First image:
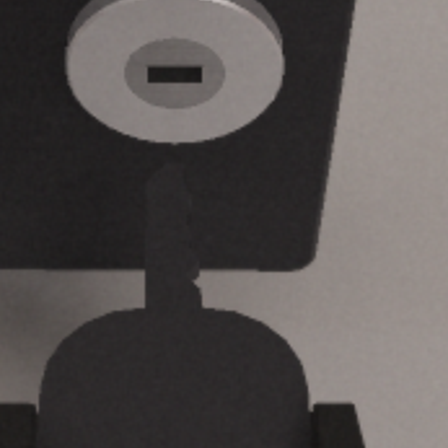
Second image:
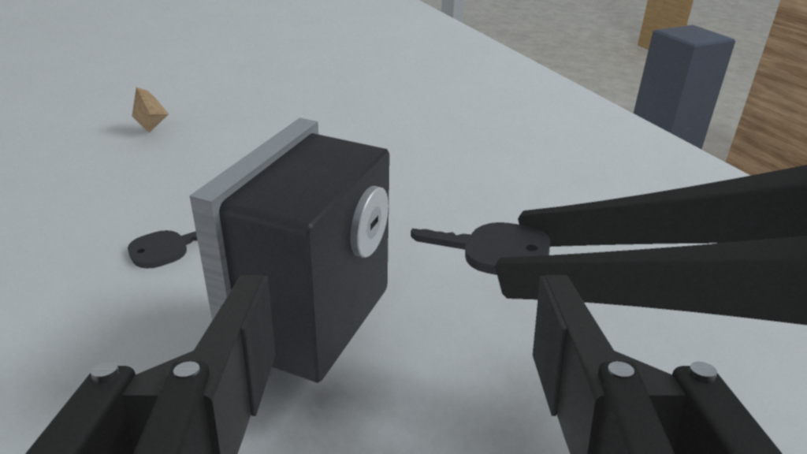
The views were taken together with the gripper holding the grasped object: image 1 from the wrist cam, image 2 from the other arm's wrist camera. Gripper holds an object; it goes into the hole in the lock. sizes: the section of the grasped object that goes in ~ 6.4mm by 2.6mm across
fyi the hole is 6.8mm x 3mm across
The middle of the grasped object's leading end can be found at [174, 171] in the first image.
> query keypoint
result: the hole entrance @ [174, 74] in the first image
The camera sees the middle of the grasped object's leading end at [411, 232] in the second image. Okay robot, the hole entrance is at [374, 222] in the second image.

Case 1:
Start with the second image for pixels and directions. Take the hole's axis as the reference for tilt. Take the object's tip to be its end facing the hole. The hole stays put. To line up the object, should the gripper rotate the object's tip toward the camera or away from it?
Rotate the tip 2.8° toward the camera.
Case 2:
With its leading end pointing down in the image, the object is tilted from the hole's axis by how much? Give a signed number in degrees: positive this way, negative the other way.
+4.5
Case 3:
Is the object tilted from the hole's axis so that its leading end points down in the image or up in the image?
Down
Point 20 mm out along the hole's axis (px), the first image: [173, 205]
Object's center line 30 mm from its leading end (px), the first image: [174, 379]
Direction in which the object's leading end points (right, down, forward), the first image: [-0.02, -0.82, 0.57]
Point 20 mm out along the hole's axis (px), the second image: [424, 235]
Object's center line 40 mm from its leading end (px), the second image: [520, 250]
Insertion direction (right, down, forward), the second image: [-0.92, -0.23, 0.31]
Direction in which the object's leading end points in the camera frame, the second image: [-0.92, -0.15, 0.35]
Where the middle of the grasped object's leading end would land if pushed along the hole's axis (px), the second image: [374, 223]
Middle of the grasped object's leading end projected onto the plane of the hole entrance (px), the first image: [174, 74]
